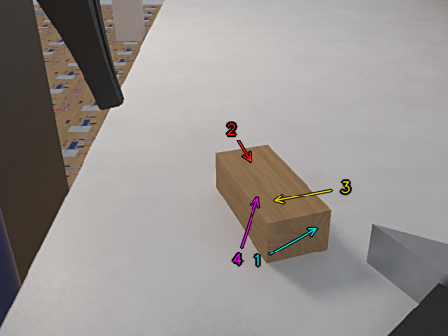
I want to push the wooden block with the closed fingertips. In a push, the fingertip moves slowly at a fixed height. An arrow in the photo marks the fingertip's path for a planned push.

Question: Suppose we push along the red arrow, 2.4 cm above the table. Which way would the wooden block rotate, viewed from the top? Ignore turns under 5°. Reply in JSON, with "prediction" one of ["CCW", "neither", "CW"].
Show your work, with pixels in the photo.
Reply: The push goes from (238, 140) to (250, 161).
In the photo, it goes mostly down.
The center of mass is at (267, 197). Projected to the push's height, it's at (267, 188).
The push's line passes through the center of mass.
Pushing down, through the center of mass, slides it with almost no turn.
Answer: {"prediction": "neither"}
